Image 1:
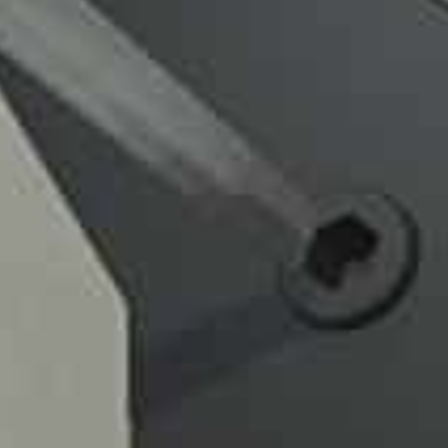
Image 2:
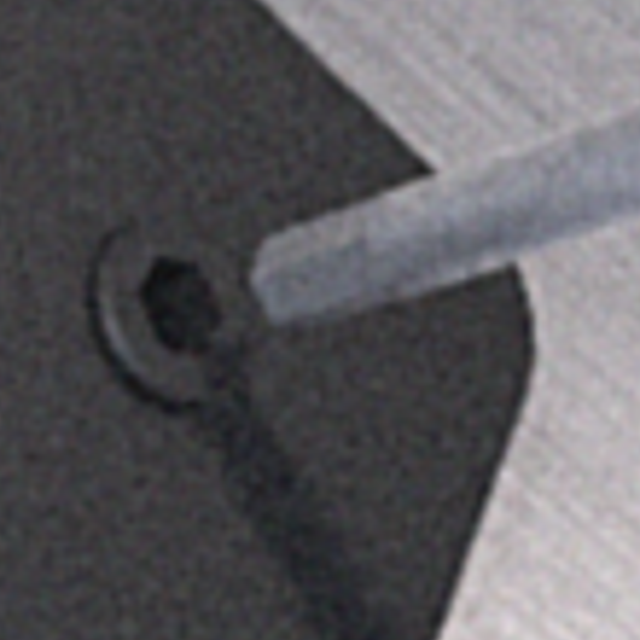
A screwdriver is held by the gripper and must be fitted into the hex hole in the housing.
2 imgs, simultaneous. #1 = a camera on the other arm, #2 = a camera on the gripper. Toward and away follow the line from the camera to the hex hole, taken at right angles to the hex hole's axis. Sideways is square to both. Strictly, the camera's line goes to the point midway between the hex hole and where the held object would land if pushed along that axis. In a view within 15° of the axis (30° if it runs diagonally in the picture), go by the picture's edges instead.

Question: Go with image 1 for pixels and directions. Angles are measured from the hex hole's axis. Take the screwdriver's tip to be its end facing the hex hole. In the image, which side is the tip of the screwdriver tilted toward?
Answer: Right
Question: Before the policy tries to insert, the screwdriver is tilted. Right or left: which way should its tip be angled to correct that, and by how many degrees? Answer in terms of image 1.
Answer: Left, 4.0 degrees
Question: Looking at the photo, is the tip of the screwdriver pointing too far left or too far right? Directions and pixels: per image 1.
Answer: It's pointing too far right.
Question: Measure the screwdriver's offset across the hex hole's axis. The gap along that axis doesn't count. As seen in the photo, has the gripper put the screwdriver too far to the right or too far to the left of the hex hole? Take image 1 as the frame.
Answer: It has put it too far to the left.
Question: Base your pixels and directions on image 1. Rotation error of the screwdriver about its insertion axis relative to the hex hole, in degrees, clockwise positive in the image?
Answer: -6.0
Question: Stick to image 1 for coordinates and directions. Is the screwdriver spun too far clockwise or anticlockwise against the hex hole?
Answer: anticlockwise
